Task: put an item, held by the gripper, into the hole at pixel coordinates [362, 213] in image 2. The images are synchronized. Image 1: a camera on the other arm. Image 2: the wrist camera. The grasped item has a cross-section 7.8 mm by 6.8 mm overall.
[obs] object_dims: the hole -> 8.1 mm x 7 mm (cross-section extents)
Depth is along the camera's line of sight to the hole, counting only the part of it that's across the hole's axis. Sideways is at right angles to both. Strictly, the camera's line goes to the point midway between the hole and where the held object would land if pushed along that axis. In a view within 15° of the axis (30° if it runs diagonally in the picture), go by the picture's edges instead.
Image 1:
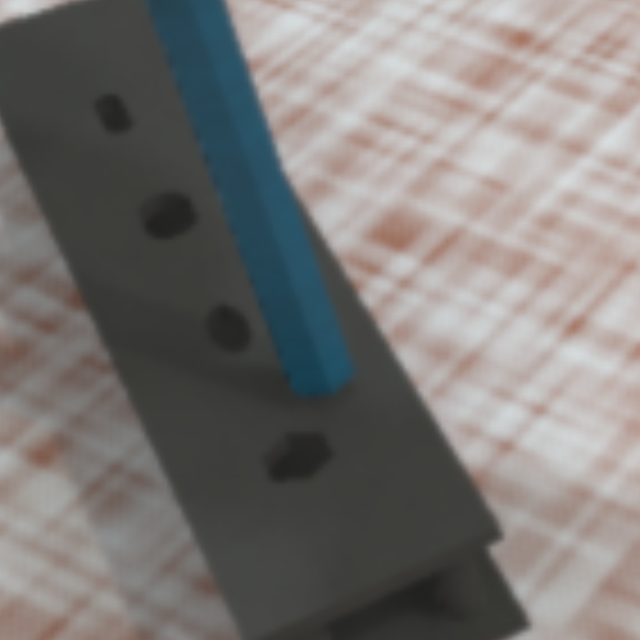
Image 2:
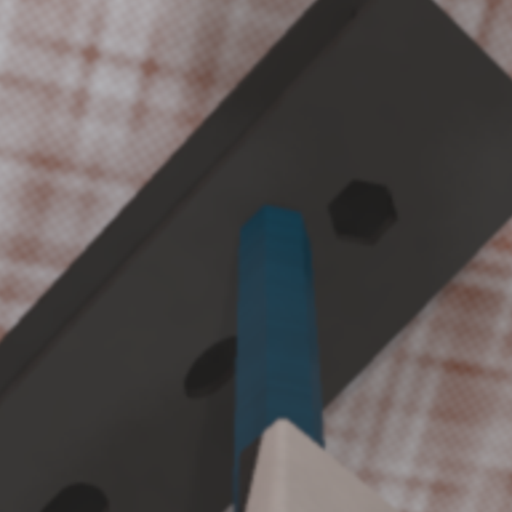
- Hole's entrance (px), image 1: [297, 456]
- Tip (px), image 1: [322, 379]
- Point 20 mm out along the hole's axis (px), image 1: [247, 335]
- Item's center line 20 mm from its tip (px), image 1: [271, 239]
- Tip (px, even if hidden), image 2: [275, 234]
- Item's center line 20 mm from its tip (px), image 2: [277, 319]
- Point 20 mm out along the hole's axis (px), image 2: [401, 275]
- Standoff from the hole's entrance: 1.9 mm
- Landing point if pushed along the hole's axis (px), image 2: [272, 229]
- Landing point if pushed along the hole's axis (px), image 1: [326, 390]

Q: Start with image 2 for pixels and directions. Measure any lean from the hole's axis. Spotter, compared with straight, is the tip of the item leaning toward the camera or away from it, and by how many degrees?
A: Toward the camera, 1.5°

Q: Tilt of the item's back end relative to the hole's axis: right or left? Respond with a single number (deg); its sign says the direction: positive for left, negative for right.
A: 9.0

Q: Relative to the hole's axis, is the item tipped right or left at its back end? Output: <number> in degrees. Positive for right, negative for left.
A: -9.0

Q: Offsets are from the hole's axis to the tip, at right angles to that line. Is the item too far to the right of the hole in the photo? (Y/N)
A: N
